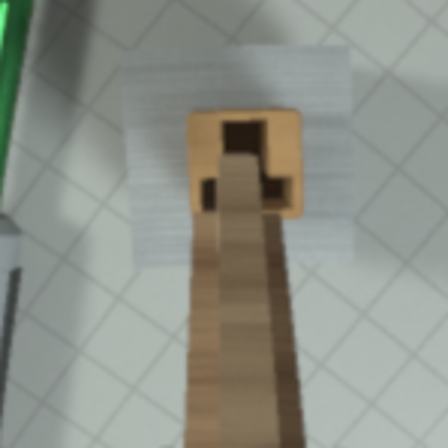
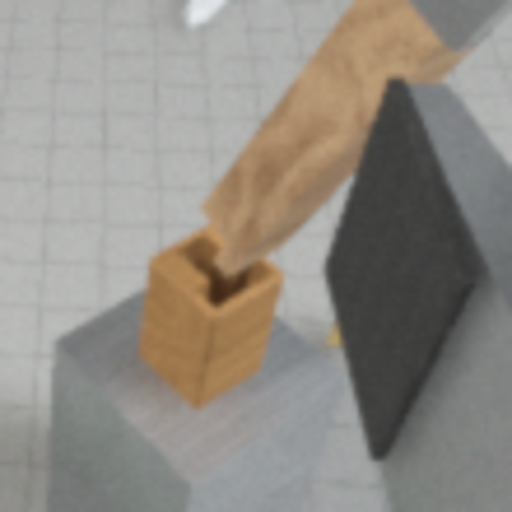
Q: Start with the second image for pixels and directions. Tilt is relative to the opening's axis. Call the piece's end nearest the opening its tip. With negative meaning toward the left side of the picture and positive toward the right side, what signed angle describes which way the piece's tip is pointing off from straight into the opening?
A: -15°
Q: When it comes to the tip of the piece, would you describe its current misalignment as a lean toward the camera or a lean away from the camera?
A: Away
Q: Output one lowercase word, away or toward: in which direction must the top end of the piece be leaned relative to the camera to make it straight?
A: away
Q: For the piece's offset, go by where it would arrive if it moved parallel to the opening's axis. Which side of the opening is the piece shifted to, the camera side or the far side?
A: The camera side, 2.9 mm.
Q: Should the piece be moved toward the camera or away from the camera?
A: away from the camera
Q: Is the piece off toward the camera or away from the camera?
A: toward the camera
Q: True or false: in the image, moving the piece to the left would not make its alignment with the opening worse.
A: True
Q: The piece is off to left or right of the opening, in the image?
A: Right
